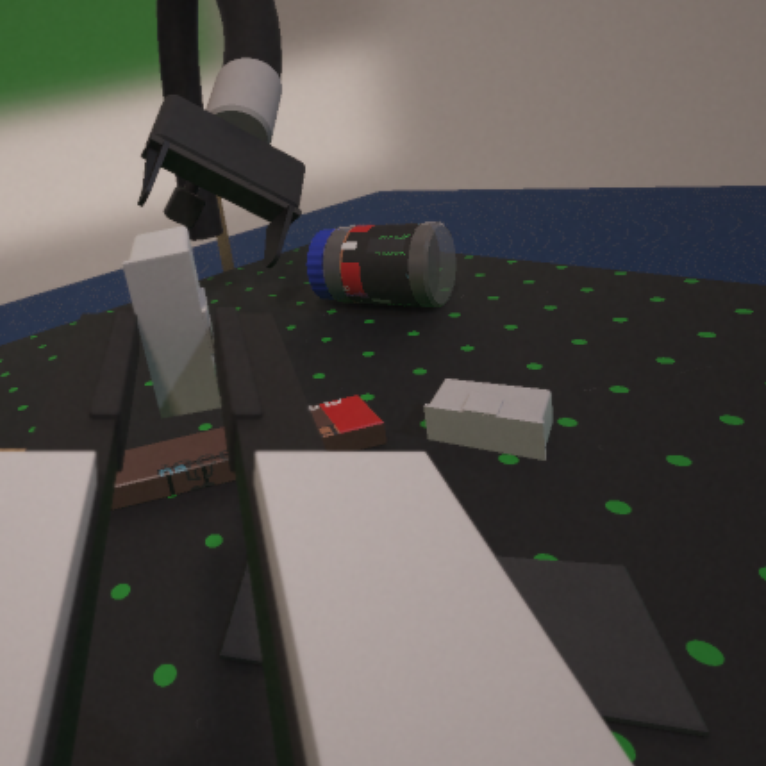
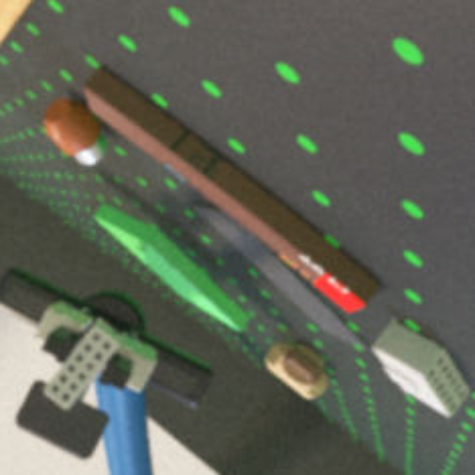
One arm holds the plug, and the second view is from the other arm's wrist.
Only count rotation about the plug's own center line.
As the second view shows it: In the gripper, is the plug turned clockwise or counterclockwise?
clockwise
